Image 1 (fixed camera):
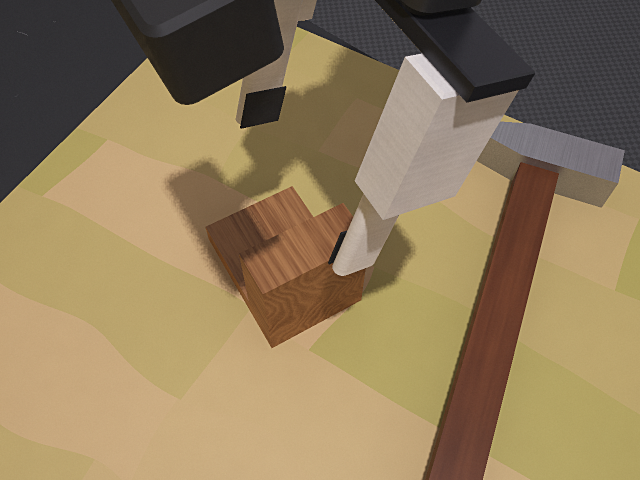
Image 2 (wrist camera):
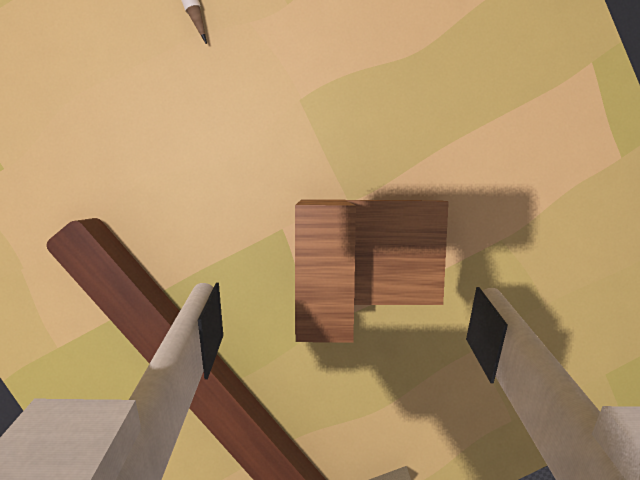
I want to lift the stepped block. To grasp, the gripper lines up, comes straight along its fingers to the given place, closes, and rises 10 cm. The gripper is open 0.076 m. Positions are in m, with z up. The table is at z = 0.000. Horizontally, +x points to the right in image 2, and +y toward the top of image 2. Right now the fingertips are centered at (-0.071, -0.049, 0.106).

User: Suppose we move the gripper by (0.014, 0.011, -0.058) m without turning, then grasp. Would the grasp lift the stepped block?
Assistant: Yes

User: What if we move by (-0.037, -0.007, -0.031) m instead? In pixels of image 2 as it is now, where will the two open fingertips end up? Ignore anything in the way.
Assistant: (144, 301) and (343, 305)

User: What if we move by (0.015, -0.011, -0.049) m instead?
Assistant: (284, 298) and (460, 301)

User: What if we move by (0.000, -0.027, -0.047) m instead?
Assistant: (249, 337) and (425, 340)
